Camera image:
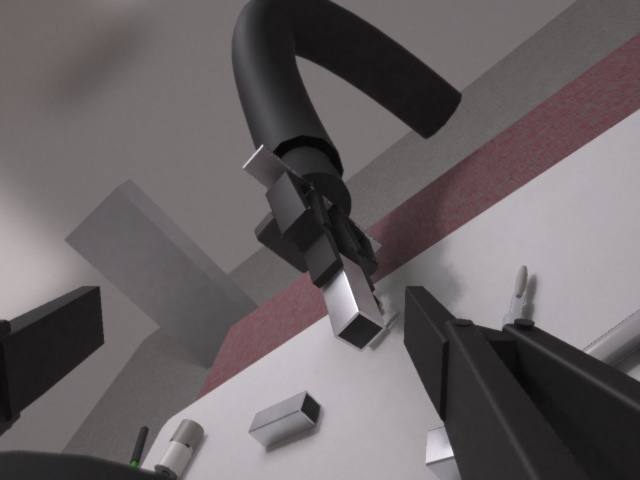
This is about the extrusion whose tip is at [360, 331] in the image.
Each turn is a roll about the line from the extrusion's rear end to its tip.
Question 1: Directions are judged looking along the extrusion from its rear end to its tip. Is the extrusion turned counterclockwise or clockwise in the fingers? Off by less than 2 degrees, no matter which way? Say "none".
Clockwise

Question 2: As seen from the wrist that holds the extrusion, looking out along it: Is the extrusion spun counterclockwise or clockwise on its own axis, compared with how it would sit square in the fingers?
Clockwise
